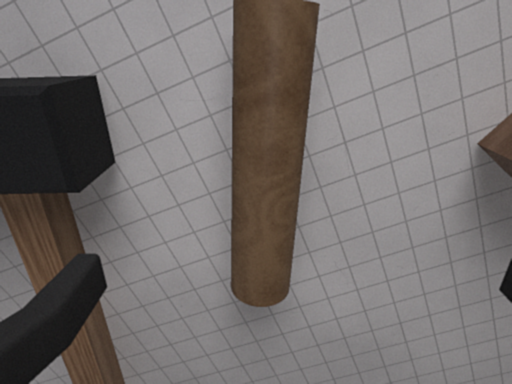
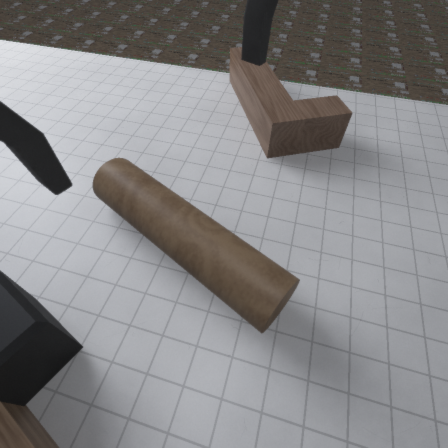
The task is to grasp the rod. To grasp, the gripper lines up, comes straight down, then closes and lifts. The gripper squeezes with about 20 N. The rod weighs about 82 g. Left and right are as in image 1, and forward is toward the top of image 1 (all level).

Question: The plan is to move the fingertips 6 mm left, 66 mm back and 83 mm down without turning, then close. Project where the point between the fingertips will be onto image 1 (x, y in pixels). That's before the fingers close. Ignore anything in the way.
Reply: (268, 271)

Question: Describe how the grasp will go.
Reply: It's held firmly, and lifts cleanly.

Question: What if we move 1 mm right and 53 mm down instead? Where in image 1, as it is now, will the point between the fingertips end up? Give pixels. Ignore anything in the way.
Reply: (289, 190)

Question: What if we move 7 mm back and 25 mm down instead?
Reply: (293, 241)

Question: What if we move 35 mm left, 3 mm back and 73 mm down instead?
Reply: (210, 177)

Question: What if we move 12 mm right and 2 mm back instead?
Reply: (347, 278)

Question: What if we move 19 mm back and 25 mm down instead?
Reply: (291, 270)

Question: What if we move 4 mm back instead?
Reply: (301, 285)

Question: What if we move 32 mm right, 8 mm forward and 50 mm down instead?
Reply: (370, 176)

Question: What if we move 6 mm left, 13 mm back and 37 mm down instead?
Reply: (275, 236)
